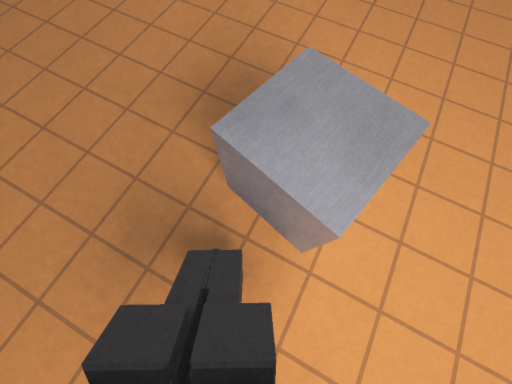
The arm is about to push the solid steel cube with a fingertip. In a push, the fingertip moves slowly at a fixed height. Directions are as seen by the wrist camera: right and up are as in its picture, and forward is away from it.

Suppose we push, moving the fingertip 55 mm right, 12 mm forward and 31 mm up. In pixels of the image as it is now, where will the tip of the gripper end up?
(318, 200)

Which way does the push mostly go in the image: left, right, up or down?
right

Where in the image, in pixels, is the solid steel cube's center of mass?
(304, 162)

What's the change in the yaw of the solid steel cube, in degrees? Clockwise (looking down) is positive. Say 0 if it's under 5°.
-43

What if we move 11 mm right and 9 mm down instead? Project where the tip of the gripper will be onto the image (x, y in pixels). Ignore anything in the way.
(237, 279)

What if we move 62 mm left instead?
(93, 262)
